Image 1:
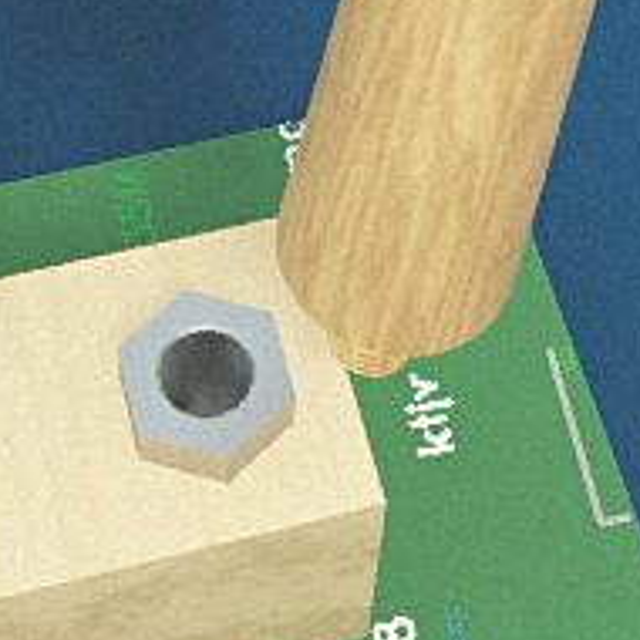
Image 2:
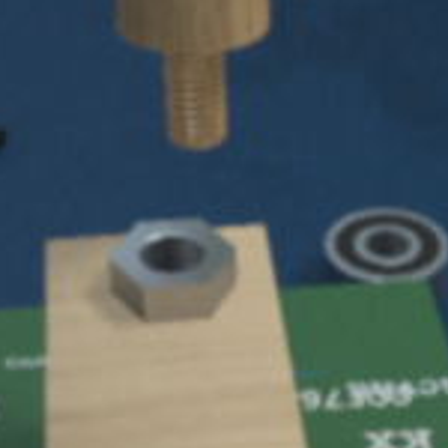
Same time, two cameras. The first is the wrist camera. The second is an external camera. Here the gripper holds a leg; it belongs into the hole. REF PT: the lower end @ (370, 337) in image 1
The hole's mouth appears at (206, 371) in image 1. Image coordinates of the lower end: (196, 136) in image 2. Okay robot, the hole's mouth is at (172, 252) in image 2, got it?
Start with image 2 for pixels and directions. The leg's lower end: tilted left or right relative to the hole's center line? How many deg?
1 degree left

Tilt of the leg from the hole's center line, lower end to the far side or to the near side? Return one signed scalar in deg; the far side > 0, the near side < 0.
-5

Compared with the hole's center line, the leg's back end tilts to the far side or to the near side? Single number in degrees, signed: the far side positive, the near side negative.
5

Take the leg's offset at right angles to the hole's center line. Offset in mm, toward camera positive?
-17.3 mm
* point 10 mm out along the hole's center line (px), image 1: (204, 331)
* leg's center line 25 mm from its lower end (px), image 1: (403, 221)
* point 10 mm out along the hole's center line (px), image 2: (169, 201)
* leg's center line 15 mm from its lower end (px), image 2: (194, 54)
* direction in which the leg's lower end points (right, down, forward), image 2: [0.01, 0.84, 0.54]
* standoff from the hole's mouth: 11.4 mm
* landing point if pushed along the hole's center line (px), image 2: (199, 192)
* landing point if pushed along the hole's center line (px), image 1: (365, 382)

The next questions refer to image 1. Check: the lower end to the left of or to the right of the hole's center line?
right

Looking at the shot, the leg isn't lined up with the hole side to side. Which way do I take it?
Left
